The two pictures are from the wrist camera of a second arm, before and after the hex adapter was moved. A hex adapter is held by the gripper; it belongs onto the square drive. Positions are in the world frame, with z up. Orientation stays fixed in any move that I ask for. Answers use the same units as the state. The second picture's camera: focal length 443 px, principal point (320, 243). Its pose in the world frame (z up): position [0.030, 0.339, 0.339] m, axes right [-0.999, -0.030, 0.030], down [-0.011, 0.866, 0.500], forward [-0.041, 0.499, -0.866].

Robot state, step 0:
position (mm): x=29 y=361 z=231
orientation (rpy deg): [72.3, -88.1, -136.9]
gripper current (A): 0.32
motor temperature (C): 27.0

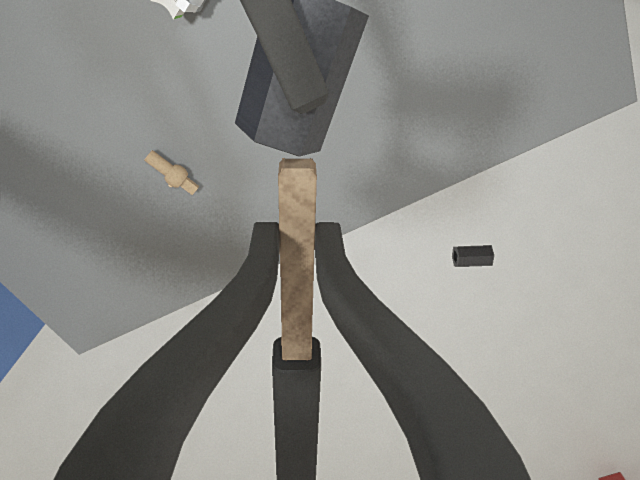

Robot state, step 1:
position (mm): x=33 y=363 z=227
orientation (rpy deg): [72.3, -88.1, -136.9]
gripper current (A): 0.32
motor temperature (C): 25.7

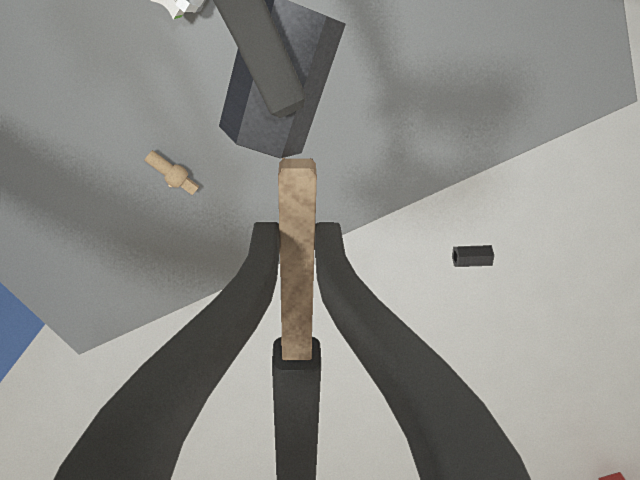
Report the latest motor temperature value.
25.7 C
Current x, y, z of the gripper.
x=33 y=363 z=227
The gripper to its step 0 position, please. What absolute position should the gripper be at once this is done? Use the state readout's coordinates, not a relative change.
x=29 y=361 z=231
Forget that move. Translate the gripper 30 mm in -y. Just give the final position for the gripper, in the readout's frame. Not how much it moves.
x=33 y=333 z=227
